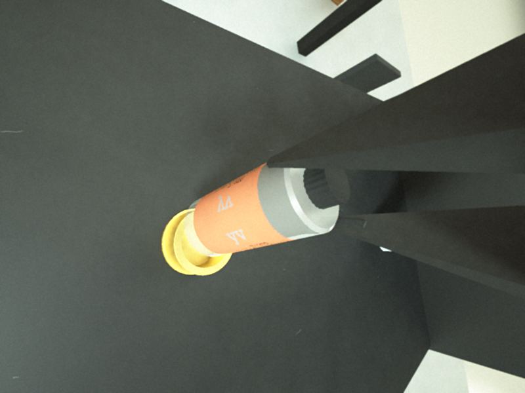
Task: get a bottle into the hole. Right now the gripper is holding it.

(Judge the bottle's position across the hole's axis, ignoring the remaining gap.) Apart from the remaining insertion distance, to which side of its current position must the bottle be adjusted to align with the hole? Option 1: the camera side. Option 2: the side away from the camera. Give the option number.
2
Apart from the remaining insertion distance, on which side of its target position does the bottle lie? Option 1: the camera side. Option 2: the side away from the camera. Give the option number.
1
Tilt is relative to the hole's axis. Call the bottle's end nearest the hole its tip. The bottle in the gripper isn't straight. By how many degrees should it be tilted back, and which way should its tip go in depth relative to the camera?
5°, tip away from the camera
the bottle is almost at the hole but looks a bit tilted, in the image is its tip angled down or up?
its tip is angled down.
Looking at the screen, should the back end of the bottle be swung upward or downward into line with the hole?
downward
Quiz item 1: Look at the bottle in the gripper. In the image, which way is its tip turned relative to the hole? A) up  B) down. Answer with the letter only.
B
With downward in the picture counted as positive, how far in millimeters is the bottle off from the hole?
-12.4 mm
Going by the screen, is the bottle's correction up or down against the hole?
The correction is down on the screen.
